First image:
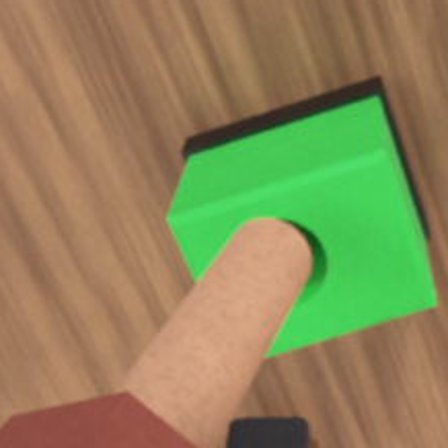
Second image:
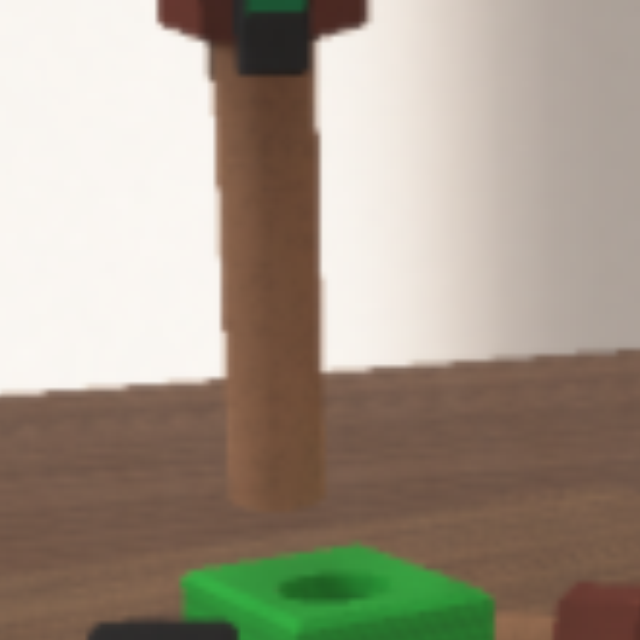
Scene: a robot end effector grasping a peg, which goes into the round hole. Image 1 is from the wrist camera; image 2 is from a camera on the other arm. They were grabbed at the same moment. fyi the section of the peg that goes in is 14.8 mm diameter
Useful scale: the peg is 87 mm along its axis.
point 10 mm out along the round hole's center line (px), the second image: (331, 524)

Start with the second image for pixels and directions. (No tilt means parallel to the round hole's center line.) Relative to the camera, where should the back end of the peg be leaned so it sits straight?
Away from the camera

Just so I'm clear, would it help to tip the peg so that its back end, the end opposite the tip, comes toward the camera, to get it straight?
No
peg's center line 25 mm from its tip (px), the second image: (272, 337)

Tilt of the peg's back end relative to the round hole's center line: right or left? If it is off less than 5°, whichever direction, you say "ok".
ok
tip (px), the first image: (270, 257)
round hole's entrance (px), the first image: (278, 264)
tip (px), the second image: (277, 493)

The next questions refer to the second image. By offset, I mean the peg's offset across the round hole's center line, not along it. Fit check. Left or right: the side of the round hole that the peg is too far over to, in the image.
Left

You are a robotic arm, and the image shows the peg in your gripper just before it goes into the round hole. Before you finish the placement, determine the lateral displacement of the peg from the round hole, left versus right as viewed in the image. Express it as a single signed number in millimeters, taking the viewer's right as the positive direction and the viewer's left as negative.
-8 mm
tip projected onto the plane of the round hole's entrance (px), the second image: (282, 591)

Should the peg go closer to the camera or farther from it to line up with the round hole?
Farther

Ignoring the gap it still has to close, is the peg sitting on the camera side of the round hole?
Yes
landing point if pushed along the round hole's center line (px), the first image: (274, 224)
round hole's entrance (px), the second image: (334, 587)
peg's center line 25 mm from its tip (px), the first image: (228, 321)
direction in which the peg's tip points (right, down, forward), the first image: [0.13, -0.48, 0.87]
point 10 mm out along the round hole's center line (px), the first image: (275, 287)

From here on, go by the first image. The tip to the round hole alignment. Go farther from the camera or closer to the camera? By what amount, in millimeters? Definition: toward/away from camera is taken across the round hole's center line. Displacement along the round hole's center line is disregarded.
8 mm farther

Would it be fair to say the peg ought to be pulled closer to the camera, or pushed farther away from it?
pushed
